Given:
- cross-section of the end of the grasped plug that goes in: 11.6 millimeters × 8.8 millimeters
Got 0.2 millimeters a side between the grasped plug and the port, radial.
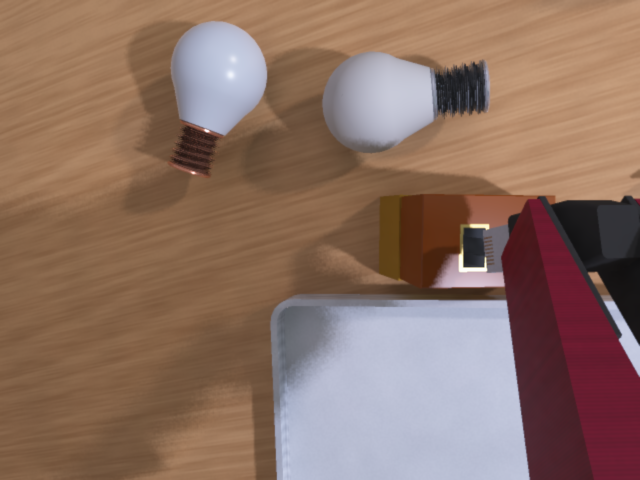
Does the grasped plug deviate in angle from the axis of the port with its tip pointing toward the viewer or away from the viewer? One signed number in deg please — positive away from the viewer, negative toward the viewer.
-5

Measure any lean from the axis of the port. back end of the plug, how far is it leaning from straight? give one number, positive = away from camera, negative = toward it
+5°

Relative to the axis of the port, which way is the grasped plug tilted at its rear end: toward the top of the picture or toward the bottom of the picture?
Up

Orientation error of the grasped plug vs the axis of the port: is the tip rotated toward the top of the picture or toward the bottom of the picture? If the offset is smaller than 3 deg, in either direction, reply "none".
Down
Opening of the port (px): (474, 247)
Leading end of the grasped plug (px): (494, 251)
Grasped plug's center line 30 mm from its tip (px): (584, 236)
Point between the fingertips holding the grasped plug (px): (566, 225)
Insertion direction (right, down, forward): [-0.13, -0.06, 0.99]
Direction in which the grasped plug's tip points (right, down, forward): [-0.25, 0.12, 0.96]
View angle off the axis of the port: 27 deg
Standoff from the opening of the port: 12.4 mm
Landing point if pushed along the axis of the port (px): (473, 247)
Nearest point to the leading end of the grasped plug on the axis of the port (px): (495, 251)
